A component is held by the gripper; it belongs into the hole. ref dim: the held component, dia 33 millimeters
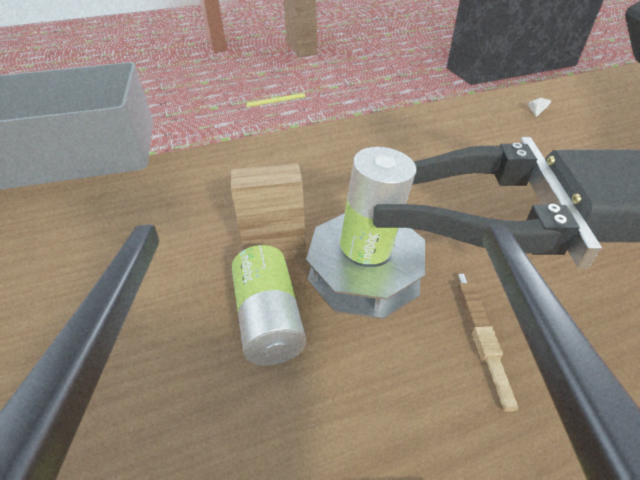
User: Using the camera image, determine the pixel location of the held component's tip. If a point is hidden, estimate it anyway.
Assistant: [365, 245]
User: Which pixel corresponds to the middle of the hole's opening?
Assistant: [368, 247]
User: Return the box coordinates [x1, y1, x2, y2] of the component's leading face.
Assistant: [340, 227, 391, 264]
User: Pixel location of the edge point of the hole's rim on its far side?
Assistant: [370, 229]
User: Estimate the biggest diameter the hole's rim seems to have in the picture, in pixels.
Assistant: 53
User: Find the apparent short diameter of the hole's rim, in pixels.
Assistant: 38
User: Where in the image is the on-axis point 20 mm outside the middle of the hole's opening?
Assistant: [371, 223]
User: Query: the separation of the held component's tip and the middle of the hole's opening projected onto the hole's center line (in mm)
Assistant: 2
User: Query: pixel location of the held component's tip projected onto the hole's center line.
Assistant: [369, 245]
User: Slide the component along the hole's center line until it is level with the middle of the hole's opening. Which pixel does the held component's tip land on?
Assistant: [365, 247]
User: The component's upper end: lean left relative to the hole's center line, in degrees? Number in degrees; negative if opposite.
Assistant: -6.0
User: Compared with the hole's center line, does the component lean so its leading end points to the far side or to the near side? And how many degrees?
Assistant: 1.2 degrees to the near side
